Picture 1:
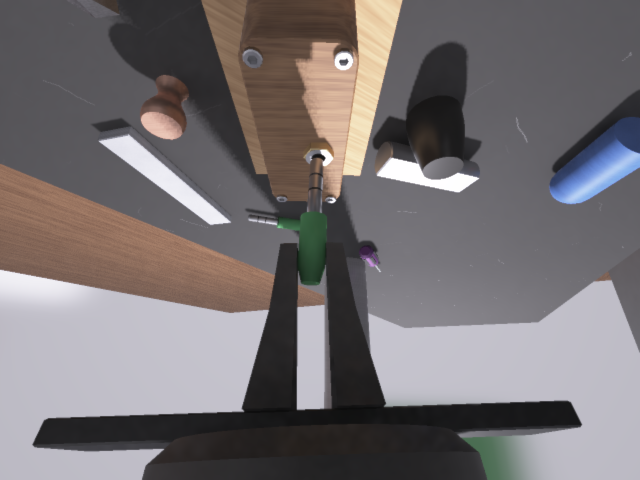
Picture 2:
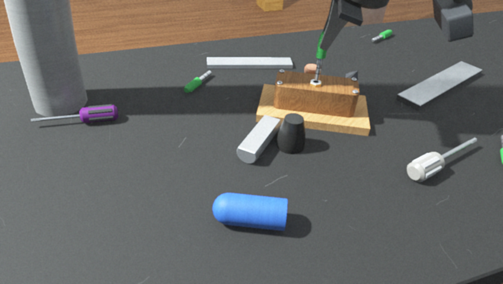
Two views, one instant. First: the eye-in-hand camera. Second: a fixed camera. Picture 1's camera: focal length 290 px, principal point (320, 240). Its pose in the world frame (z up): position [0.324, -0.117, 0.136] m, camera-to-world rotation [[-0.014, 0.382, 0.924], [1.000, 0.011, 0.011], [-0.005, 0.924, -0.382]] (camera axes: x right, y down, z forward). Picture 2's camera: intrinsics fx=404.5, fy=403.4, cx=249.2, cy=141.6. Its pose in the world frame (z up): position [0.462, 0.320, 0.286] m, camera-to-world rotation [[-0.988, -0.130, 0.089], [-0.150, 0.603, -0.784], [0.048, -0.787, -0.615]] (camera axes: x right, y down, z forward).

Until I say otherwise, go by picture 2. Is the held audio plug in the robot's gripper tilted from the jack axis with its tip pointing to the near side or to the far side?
Near side

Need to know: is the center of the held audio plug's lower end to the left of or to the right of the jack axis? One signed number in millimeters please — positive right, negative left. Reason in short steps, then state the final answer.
Tip at (316, 80), jack at (315, 81)
Gap along the axis ≈ 2.1 mm
Pushed straight in, it lands at (316, 81)
Its miss has a component of 0.7 px right
Scale that way ≈ 0.84 px/mm
Offset = 0.7 / 0.84 = 0.8 mm
So: 0.8

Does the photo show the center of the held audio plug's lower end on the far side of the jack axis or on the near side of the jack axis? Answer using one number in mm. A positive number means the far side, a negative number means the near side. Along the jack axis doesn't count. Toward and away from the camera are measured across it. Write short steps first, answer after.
Picture 2: tip at (316, 80), jack at (315, 81)
Picture 1: tip at (317, 160), jack at (318, 158)
Let g be the gap along the axis, d the offset away from picture 2's camera, and s the offset to the right in picture 2
s ≈ 0.8 mm
In picture 2 it looks 2.2 mm out along the axis: 0.88 g + 0.48 d = 2.2
In picture 1 it looks -0.7 mm across the axis (right is positive): -1.0 d + 0.06 s = -0.7
Solving: g = 2.1 mm, d = 0.7 mm
So: 0.7
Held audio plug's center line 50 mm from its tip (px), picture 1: (311, 261)
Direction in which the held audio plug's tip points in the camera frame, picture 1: [0.04, -0.92, 0.38]
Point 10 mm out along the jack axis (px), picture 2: (317, 74)
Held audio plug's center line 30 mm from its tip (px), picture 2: (320, 56)
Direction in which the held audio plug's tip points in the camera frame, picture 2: [-0.05, 0.81, 0.59]
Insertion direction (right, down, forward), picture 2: [-0.05, 0.79, 0.61]
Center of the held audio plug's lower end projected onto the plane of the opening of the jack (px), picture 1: (317, 157)

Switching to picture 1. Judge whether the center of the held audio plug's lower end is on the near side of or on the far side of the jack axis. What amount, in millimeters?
Near side, 0.9 mm

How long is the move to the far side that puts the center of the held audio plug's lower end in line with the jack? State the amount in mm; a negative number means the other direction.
0.9
